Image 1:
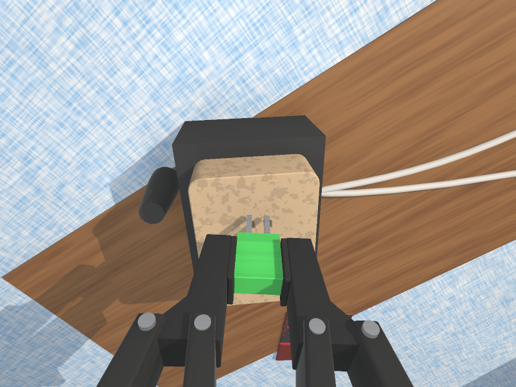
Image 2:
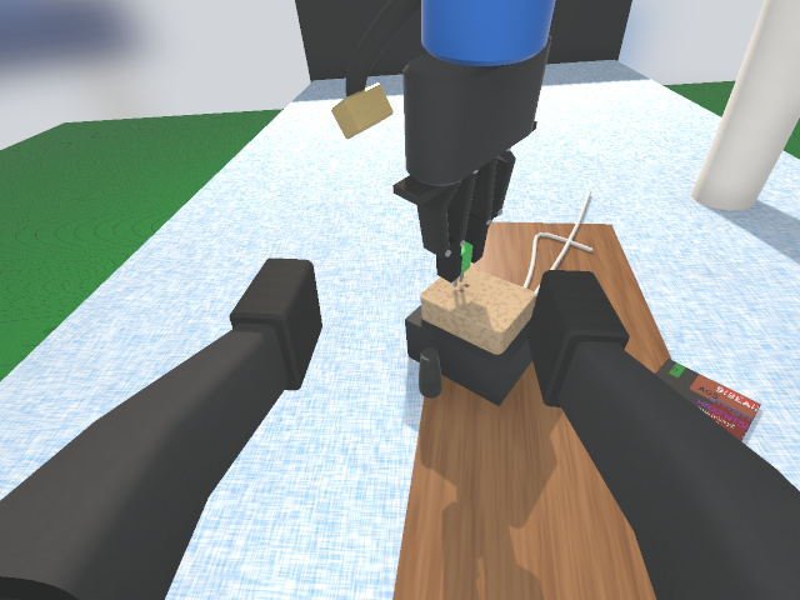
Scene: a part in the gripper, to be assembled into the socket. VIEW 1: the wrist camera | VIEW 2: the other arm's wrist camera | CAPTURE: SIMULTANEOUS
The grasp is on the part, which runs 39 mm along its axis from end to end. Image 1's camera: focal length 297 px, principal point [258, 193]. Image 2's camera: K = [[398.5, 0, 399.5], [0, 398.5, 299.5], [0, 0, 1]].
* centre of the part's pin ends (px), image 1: [258, 217]
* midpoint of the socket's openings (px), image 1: [258, 224]
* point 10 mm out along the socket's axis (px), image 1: [260, 237]
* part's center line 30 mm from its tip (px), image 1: [258, 267]
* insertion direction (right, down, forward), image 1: [-0.08, -0.46, 0.89]
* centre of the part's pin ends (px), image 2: [458, 283]
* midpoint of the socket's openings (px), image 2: [464, 288]
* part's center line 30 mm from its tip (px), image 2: [460, 256]
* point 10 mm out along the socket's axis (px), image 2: [464, 278]
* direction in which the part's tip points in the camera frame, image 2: [0.04, 0.67, 0.74]
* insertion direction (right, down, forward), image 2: [0.07, 0.76, 0.64]
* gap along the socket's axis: 2.5 mm
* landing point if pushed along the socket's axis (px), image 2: [458, 285]
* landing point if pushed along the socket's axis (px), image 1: [257, 214]

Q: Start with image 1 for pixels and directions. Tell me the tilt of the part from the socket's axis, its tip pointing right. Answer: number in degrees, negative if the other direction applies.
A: 6

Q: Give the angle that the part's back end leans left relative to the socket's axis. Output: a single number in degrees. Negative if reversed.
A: 6

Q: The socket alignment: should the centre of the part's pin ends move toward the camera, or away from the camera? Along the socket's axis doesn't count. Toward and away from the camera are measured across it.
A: away

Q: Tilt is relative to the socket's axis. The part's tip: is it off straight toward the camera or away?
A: Toward, by 6°.

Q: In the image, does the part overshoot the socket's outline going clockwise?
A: Yes.

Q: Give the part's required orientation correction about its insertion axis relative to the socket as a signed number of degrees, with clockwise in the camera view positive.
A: -5°

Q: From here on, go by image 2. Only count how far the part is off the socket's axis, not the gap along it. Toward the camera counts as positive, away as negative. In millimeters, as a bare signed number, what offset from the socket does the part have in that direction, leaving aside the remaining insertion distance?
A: -2.7

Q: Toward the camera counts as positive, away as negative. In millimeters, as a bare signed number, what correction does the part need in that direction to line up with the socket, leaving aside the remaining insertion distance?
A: 2.7
